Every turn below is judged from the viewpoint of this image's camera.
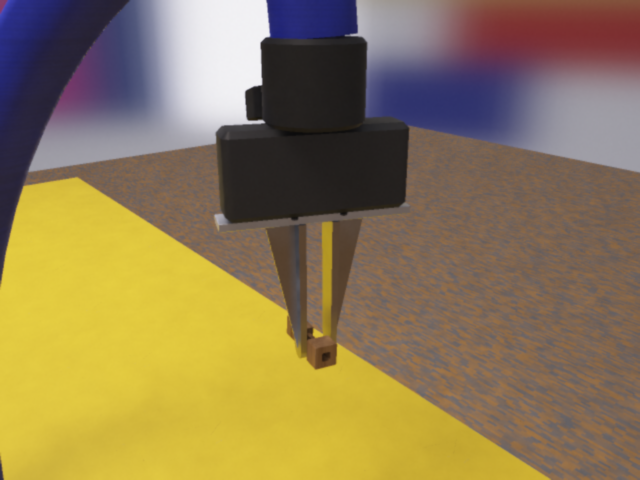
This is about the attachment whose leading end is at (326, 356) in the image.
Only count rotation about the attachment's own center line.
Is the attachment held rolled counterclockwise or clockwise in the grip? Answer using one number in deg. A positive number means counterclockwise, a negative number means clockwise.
-3
